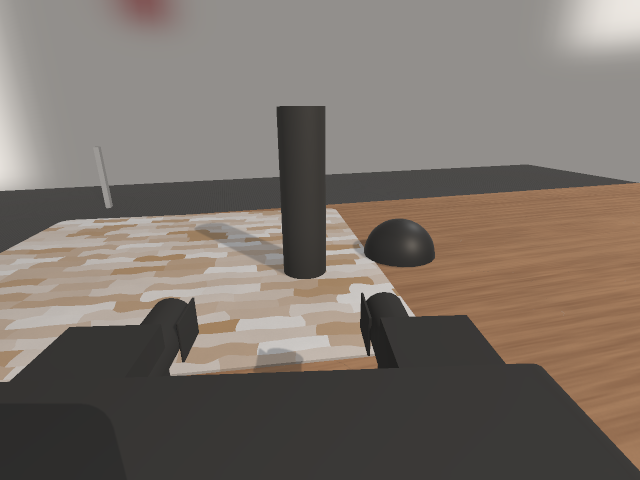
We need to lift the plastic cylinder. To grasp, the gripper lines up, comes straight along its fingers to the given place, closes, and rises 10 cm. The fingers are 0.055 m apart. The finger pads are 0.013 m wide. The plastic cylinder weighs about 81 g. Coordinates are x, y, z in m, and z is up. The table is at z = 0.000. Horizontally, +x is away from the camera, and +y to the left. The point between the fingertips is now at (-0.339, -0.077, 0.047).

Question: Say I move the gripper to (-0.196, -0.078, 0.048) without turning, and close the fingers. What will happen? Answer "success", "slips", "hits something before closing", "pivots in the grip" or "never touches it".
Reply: success
